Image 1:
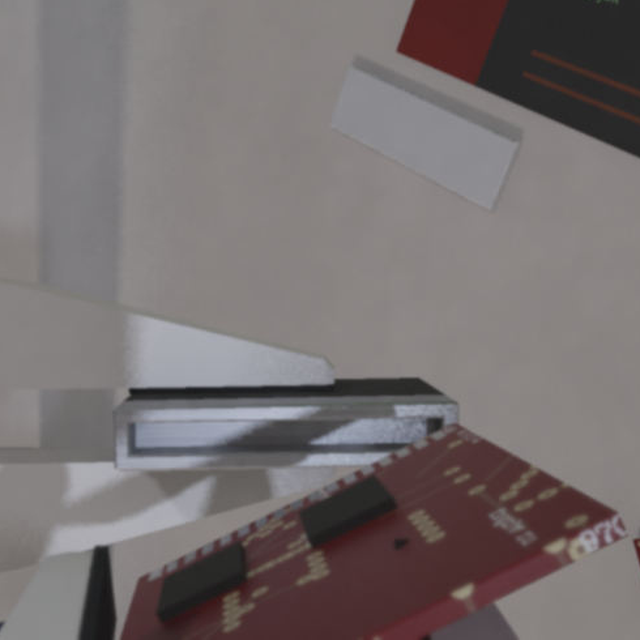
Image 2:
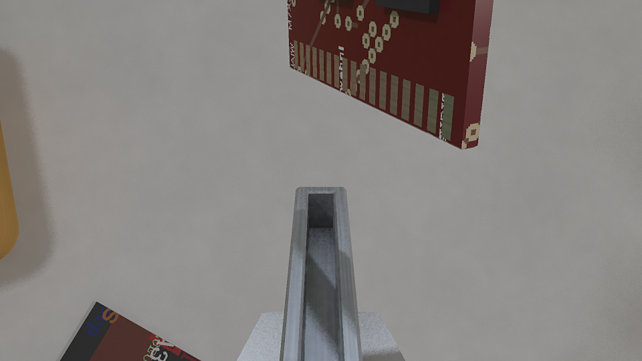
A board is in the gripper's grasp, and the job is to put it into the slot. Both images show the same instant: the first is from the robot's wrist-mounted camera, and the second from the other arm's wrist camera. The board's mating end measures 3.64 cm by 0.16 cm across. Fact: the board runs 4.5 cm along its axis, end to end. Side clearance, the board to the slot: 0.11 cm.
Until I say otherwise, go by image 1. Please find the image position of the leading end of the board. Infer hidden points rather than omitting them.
(300, 506)
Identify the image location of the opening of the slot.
(286, 436)
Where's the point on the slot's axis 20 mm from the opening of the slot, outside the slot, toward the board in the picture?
(289, 466)
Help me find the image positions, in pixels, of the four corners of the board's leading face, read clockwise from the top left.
(138, 577), (454, 422), (461, 436), (145, 591)
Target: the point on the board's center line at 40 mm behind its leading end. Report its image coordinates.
(345, 632)
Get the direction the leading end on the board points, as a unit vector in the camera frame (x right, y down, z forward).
[-0.02, 0.01, 1.00]
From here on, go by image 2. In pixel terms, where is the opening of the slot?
(320, 262)
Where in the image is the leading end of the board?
(359, 97)
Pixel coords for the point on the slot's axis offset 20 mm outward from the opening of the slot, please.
(320, 106)
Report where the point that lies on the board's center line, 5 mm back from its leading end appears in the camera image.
(359, 50)
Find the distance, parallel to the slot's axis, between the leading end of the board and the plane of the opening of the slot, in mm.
21 mm
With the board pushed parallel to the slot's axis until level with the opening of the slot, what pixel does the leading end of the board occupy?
(353, 258)
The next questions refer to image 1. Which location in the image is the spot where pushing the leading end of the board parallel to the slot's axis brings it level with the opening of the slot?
(295, 469)
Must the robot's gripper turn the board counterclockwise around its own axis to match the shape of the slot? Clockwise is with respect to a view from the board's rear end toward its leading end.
No
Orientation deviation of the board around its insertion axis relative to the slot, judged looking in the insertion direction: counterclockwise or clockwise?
counterclockwise
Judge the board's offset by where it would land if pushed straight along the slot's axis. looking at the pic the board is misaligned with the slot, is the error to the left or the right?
to the right
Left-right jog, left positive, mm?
1 mm
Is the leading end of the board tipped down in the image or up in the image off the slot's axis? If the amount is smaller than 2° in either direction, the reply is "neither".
neither
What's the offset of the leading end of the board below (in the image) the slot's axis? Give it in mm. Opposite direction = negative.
4
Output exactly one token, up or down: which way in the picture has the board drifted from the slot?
down
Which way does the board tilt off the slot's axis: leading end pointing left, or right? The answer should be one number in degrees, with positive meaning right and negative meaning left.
-2.2
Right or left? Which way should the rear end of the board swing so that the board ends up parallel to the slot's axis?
Left
